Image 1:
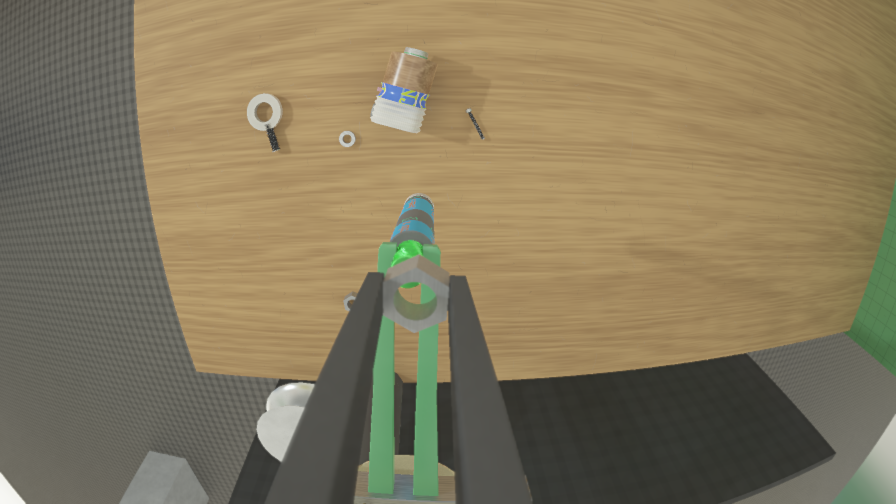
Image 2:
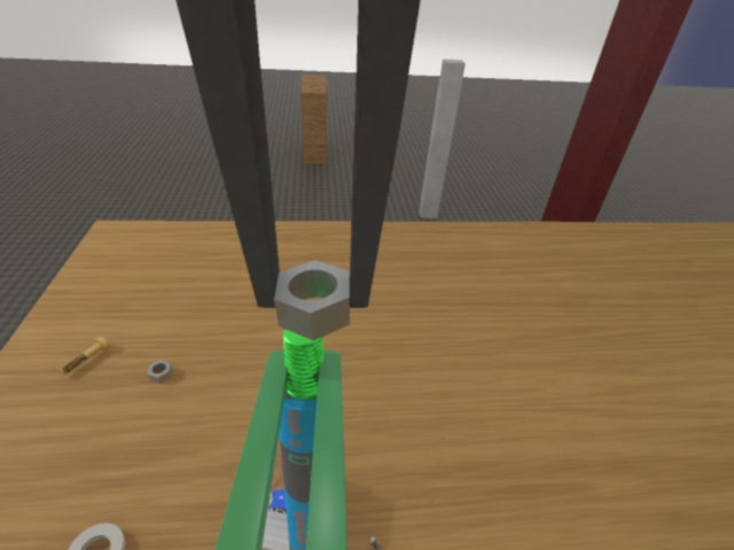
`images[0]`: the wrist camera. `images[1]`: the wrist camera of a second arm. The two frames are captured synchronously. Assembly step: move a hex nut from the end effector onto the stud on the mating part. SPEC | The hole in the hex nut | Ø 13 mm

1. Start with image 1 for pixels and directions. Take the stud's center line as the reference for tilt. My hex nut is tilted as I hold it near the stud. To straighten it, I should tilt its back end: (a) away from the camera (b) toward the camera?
b
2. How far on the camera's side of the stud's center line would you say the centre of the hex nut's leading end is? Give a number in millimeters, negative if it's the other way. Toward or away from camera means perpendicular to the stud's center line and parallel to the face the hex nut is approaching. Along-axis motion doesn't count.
-1.2
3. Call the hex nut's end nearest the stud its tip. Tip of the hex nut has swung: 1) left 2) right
2
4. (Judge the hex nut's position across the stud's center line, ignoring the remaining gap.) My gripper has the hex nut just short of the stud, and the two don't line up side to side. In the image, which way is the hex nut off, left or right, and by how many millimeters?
Right, 4.1 mm
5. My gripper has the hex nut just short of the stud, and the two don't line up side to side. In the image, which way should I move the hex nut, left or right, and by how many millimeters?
Left, 4.1 mm
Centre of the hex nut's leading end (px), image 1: (418, 286)
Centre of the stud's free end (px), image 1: (407, 272)
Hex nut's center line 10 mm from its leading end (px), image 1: (415, 301)
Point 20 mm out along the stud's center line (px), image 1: (403, 294)
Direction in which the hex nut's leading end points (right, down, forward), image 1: [0.02, -0.37, 0.93]
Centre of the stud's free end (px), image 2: (302, 332)
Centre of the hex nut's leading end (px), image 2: (315, 312)
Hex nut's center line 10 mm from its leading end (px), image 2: (313, 285)
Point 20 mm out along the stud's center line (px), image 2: (300, 274)
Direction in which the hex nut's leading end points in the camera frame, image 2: [0.00, 0.79, 0.62]
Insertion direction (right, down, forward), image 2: [-0.04, 0.85, 0.52]
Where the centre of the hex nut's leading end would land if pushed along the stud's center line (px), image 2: (316, 335)
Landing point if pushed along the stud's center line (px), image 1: (418, 277)
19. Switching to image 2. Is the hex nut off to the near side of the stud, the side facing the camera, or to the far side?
near
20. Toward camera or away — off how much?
1.8 mm toward the camera.
